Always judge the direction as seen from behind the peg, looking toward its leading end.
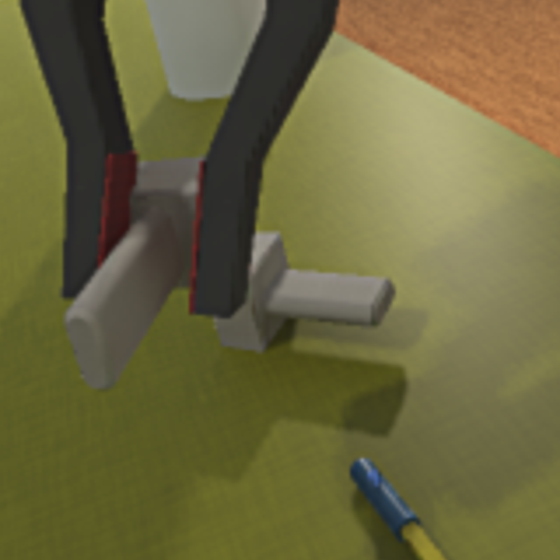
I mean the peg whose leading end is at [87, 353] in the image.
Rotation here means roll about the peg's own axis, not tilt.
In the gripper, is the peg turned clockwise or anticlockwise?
Clockwise

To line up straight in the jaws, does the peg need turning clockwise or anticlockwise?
Anticlockwise
